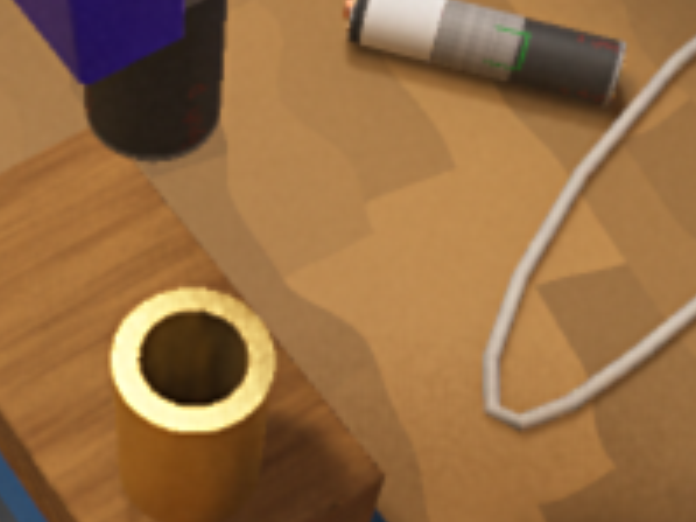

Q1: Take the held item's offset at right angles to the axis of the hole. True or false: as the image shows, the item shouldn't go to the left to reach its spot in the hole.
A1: True

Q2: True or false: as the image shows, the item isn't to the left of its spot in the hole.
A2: False

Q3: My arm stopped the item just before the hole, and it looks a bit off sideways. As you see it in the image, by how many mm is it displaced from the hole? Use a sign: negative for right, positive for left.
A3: +3.9 mm
